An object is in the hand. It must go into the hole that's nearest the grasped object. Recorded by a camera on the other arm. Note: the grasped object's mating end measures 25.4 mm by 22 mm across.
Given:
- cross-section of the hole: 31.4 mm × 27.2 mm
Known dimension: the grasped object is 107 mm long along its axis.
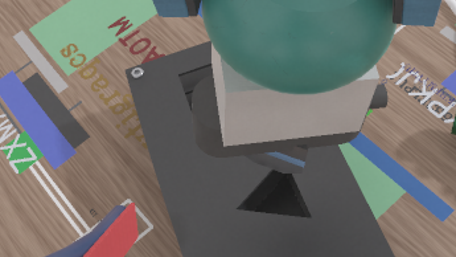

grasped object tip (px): (272, 160)
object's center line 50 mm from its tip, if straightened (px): (259, 79)
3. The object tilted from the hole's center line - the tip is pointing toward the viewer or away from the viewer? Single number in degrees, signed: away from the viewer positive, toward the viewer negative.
5
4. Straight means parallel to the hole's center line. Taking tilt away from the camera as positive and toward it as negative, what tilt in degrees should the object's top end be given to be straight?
+5°
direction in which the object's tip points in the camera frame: [-0.16, 0.52, 0.84]
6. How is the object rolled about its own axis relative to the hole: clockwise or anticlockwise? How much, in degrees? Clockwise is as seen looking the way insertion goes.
clockwise, 11 degrees
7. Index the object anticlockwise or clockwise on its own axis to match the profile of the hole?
anticlockwise
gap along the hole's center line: 29 mm
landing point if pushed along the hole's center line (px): (278, 195)
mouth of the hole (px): (277, 194)
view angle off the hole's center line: 28 degrees
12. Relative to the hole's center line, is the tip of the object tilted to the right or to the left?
left
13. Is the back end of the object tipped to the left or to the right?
right
